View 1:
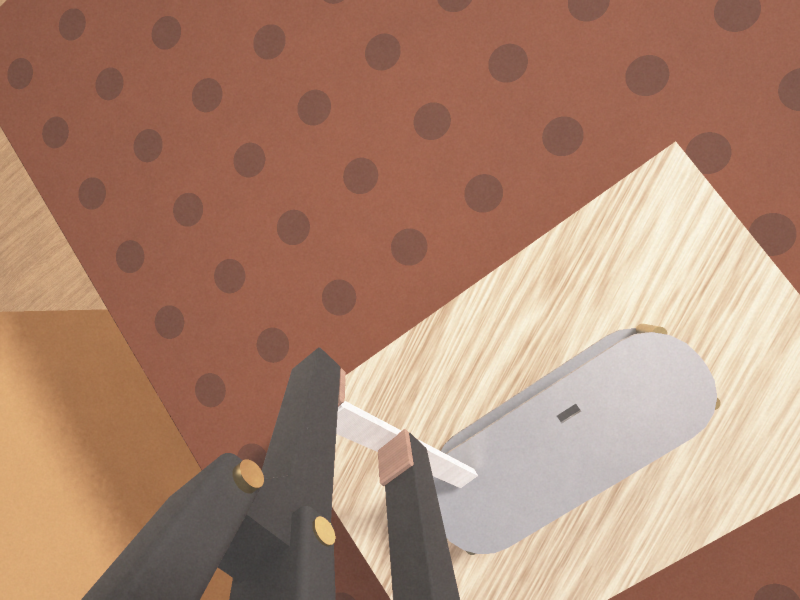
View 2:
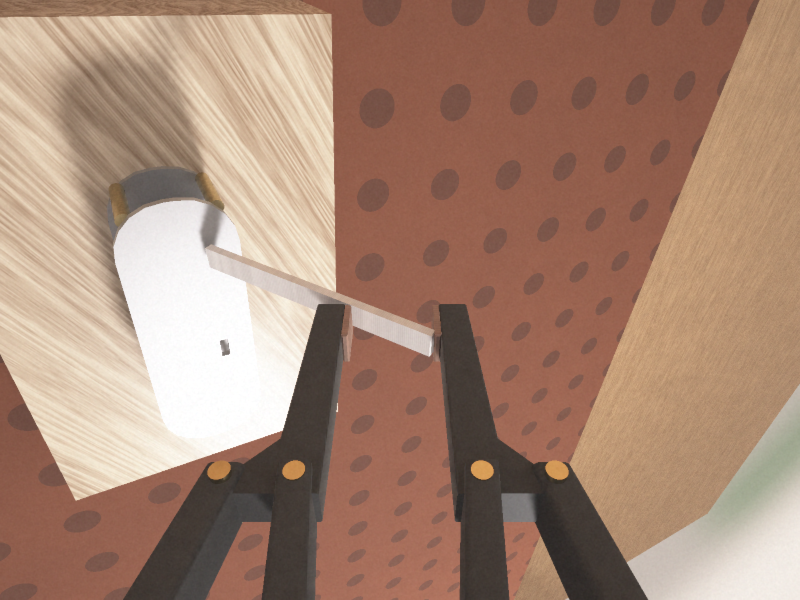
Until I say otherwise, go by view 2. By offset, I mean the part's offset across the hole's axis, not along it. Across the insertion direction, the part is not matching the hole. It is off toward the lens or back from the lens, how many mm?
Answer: Toward the lens, 42.8 mm.

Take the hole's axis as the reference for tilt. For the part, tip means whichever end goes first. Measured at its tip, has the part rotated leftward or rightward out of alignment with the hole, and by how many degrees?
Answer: Leftward, 33°

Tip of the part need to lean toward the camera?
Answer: No
